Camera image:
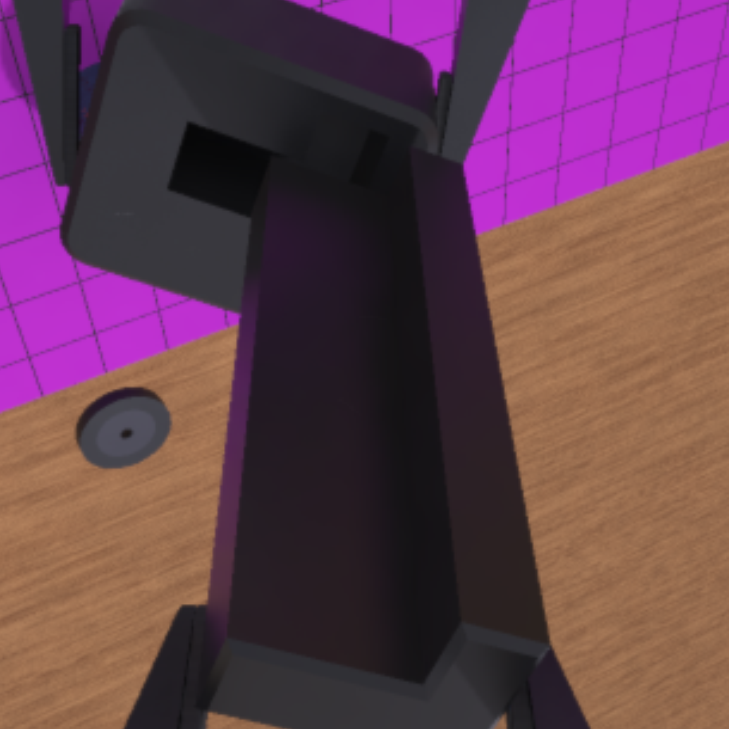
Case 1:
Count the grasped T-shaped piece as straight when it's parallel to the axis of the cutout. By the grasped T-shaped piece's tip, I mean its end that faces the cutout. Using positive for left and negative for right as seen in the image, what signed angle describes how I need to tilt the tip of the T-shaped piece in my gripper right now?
-1.8°

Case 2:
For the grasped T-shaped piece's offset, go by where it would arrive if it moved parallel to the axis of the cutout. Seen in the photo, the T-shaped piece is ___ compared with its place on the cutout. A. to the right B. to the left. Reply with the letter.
A
